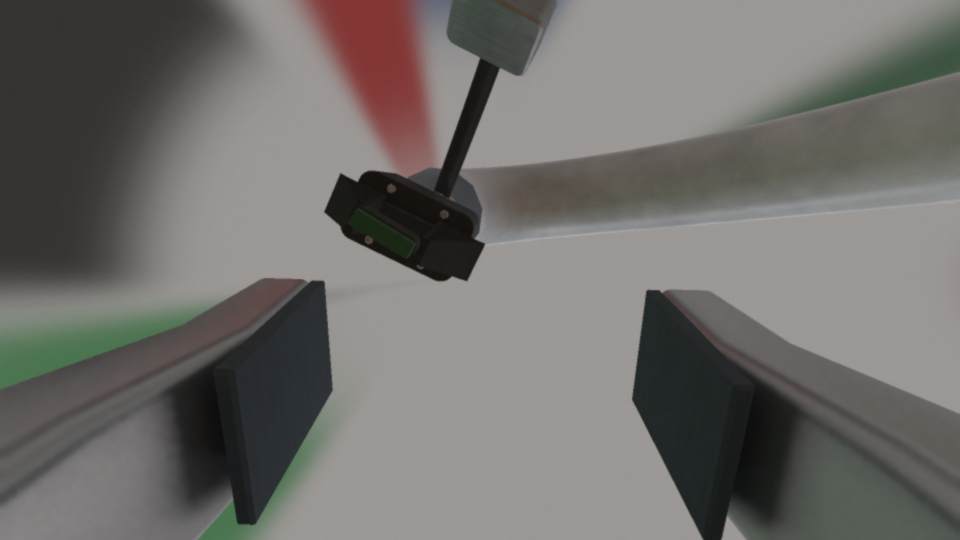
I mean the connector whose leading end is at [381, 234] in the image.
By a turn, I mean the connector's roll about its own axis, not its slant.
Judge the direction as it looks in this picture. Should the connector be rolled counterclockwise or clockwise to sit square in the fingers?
counterclockwise

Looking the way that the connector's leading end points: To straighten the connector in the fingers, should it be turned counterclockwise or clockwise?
clockwise

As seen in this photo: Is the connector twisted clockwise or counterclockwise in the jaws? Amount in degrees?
6° clockwise

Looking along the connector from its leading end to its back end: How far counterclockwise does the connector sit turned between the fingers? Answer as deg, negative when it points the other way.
-6
